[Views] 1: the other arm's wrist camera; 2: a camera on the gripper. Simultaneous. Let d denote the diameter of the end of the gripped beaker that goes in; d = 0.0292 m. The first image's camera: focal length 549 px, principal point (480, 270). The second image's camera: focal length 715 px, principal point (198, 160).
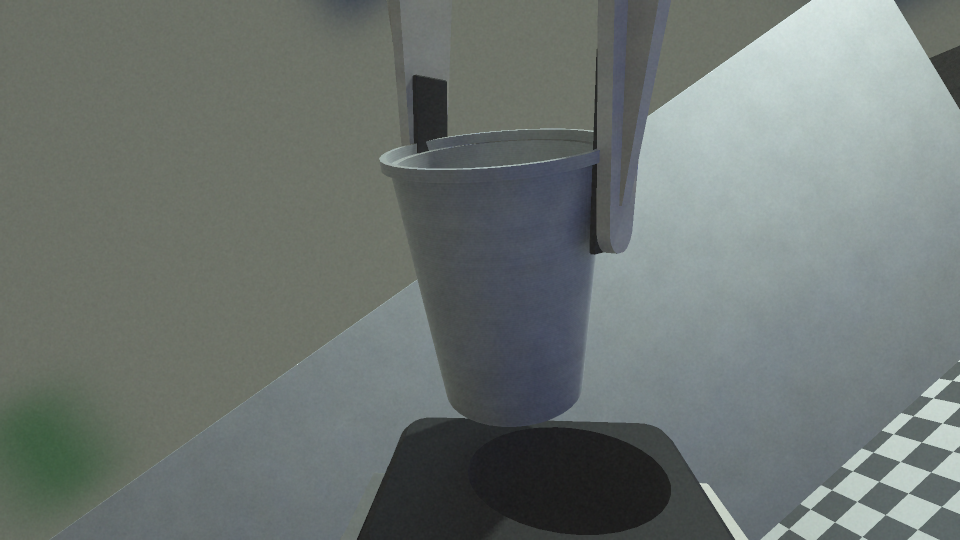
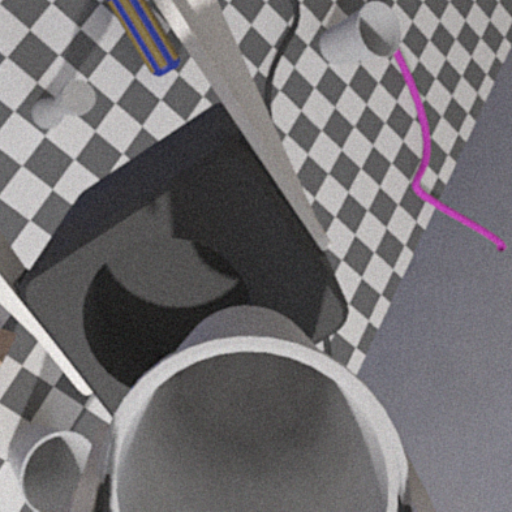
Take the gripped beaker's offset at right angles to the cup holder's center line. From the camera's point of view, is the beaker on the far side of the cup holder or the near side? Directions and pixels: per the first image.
The far side
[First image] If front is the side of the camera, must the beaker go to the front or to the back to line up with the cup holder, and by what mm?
To the front, 14.6 mm.
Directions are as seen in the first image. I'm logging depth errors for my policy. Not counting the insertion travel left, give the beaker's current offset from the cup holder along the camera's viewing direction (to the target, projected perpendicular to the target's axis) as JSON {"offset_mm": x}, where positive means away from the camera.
{"offset_mm": 14.6}
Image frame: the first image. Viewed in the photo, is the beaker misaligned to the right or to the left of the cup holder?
Left
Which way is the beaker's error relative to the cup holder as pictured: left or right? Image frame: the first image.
Left
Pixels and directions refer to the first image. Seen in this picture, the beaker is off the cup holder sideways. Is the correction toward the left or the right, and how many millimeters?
Toward the right, 11.2 mm
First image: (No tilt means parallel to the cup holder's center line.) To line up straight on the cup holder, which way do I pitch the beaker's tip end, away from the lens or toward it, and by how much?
Toward the lens, 12.1°
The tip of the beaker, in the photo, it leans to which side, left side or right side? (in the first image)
right
